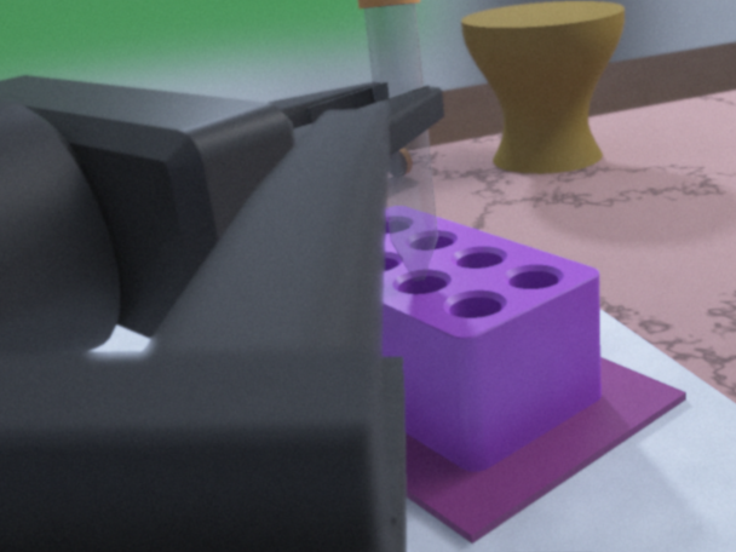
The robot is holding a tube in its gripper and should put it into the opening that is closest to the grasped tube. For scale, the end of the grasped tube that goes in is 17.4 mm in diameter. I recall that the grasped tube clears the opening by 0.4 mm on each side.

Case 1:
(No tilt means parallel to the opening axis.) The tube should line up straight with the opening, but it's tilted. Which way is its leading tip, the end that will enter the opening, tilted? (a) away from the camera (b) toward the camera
b
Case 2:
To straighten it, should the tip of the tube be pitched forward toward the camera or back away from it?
The tip should be pitched back away from the camera.
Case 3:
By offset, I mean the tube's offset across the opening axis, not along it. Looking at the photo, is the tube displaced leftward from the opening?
Yes
